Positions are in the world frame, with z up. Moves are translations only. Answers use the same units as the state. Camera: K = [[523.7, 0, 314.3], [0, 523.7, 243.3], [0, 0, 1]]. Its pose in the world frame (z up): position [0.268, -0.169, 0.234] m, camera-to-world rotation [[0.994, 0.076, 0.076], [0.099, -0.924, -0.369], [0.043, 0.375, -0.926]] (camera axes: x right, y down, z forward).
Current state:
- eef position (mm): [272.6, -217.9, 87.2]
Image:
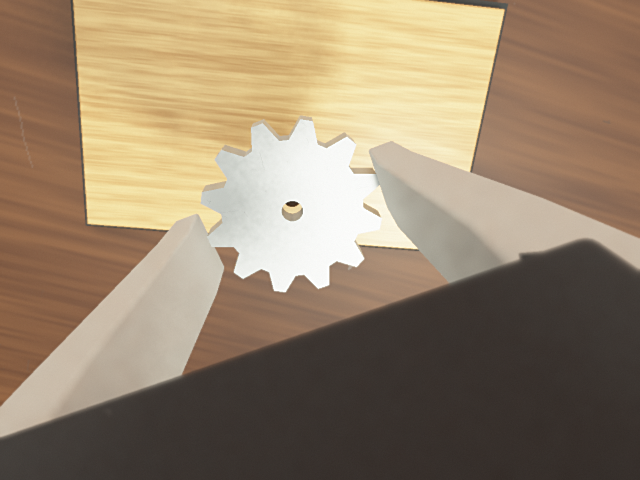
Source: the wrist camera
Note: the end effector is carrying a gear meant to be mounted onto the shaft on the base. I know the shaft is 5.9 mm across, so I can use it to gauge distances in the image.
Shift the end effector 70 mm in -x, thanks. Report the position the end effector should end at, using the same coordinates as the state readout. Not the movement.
[202.6, -217.9, 87.2]
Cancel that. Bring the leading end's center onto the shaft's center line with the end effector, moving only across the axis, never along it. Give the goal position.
[272.5, -217.9, 87.2]
